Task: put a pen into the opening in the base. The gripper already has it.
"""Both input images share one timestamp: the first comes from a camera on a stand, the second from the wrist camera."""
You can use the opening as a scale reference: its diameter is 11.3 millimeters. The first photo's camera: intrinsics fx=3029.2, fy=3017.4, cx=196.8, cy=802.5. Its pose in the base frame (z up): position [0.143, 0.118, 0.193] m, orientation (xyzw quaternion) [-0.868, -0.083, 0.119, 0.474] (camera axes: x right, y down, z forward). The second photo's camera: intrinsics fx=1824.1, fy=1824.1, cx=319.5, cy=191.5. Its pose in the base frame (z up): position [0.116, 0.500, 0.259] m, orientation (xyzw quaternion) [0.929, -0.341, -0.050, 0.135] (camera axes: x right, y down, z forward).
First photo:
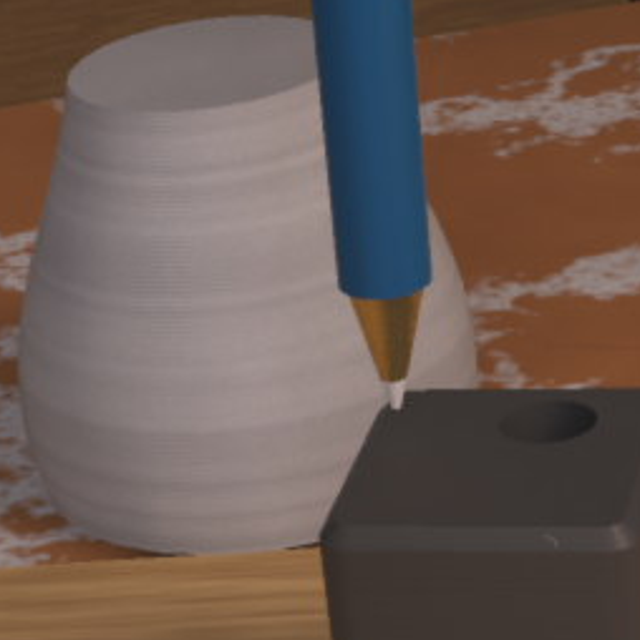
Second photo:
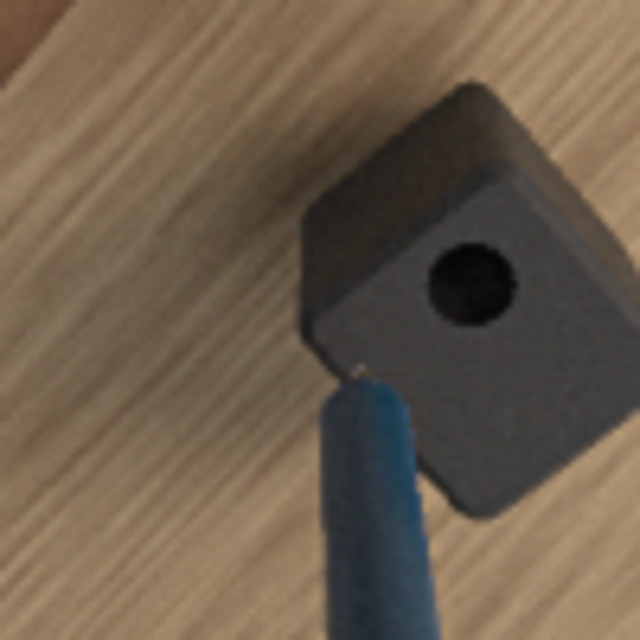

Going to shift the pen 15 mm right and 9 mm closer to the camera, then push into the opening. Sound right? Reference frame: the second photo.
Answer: Yes. It's already straight, so go ahead.
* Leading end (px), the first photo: (396, 407)
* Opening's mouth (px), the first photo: (547, 421)
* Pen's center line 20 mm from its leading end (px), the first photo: (382, 246)
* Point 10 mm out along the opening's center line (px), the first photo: (541, 341)
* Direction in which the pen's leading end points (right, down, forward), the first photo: [0.11, 0.84, 0.53]
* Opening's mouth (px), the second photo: (471, 285)
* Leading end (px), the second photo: (359, 371)
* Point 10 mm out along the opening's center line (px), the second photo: (478, 313)
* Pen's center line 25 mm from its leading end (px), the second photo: (366, 454)
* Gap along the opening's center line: 2 mm
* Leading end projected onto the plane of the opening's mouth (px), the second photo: (359, 366)
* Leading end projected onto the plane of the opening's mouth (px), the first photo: (397, 419)
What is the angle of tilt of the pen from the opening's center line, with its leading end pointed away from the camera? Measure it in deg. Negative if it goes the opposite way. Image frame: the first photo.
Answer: 0
